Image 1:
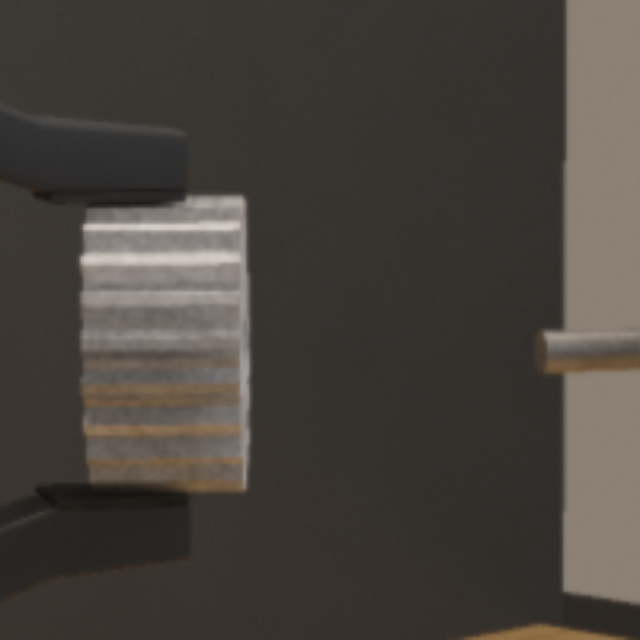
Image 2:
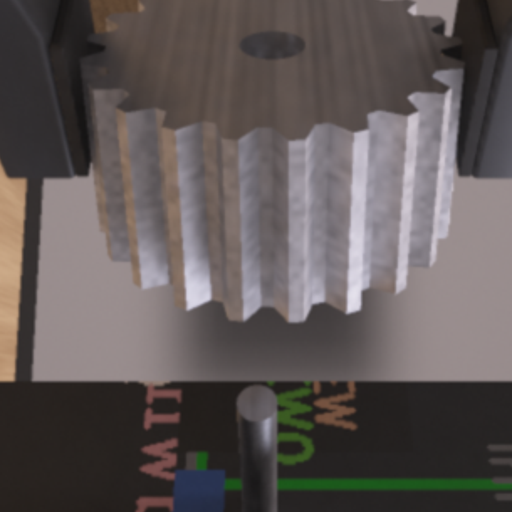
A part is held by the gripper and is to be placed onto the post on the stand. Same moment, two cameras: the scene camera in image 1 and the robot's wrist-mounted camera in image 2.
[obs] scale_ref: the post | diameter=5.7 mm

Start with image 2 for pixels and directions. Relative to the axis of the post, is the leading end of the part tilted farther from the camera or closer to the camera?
closer
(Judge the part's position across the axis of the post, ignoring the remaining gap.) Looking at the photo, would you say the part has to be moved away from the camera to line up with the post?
No
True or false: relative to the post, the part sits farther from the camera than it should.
True
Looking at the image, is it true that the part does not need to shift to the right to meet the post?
Yes
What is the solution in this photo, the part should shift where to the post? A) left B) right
A
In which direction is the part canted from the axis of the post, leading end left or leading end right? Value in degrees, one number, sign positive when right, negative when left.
0
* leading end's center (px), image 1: x=244, y=343
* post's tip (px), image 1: x=541, y=352
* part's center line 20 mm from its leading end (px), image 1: x=94, y=345
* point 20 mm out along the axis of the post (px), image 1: x=398, y=357
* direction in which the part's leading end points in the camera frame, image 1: [1.00, -0.01, -0.02]
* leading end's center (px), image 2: x=273, y=208
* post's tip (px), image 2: x=257, y=403
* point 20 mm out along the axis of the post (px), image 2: x=255, y=324
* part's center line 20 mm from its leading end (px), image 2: x=272, y=47
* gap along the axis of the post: 41 mm
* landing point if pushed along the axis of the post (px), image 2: x=273, y=391
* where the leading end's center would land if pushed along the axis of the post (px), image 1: x=536, y=333
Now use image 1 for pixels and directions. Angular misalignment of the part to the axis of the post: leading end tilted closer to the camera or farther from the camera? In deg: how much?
closer, 16 degrees
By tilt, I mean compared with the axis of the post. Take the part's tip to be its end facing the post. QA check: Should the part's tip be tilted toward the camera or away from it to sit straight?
The tip should be tilted 16° away from the camera.
